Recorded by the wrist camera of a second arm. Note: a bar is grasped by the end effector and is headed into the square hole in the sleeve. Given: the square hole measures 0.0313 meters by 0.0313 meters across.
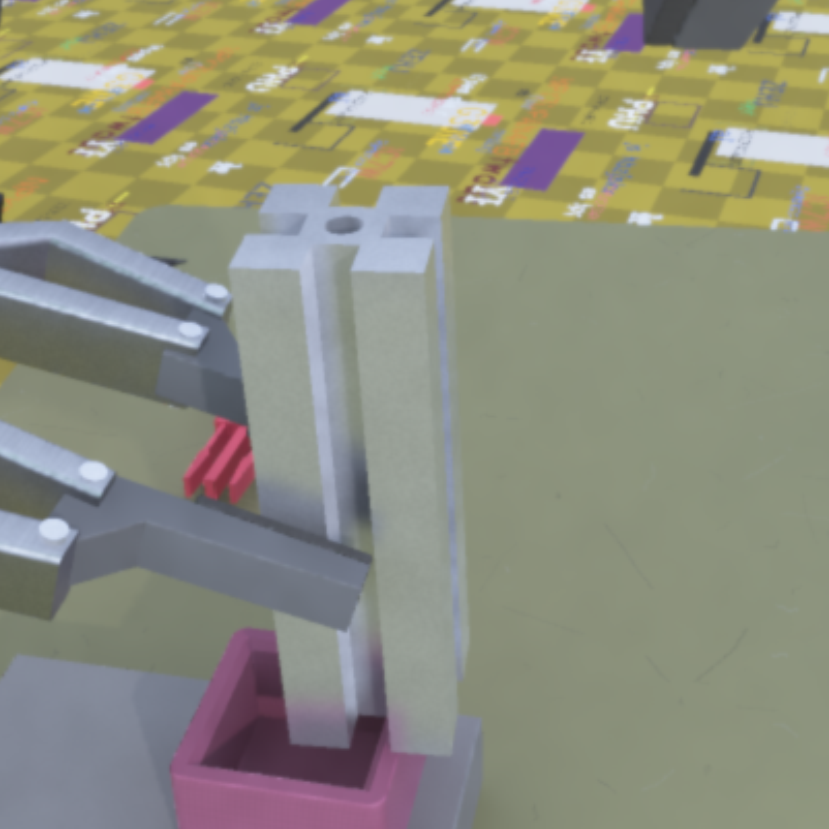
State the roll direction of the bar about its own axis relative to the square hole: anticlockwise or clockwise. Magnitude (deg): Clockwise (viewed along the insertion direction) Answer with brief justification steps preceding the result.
Across its leading end, its midline runs from [307, 685] to [460, 695]
Matched to the square hole, that would run from [309, 681] to [459, 699]
So it's rolled about 4° anticlockwise
Answer: 4° anticlockwise
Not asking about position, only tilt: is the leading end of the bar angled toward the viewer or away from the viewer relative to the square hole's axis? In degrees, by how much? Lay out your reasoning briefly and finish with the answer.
If it were straight, the bar would be seen about 46° from end-on
It's seen about 45° from end-on
Its rear end leans 46 - 45 = 1° toward the viewer, so its leading end points away from the viewer
Answer: 1° away
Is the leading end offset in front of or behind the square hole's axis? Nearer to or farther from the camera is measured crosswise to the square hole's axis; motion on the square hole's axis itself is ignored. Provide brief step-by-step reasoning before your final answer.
Leading end at [383, 690], square hole at [303, 709]
Gap along the axis ≈ 1.2 mm
Pushed straight in, it lands at [383, 694]
Its miss has a component of 6.7 px away from the viewer
Scale that way ≈ 3.75 px/mm
Offset = 6.7 / 3.75 = 1.8 mm
Answer: behind
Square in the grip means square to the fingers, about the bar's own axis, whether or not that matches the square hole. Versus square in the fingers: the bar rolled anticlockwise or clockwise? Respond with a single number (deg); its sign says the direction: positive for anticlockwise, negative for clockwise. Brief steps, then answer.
Across its leading end, its midline runs from [307, 685] to [460, 695]
Square in the fingers, that would run from [309, 681] to [459, 699]
So it's rolled about 4° anticlockwise
Answer: 4
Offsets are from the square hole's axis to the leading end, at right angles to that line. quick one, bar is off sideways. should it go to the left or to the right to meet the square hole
to the left
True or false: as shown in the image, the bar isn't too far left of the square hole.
True
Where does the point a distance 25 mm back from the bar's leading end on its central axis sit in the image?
[375, 590]
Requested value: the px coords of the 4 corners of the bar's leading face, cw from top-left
[323, 631], [469, 640], [450, 756], [290, 744]
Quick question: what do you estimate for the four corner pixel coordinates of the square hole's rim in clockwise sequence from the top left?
[251, 643], [401, 663], [362, 783], [198, 758]
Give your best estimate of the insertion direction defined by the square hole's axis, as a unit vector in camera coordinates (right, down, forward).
[0.03, 0.89, 0.46]
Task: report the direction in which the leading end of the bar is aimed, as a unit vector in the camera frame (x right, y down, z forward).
[0.05, 0.88, 0.48]
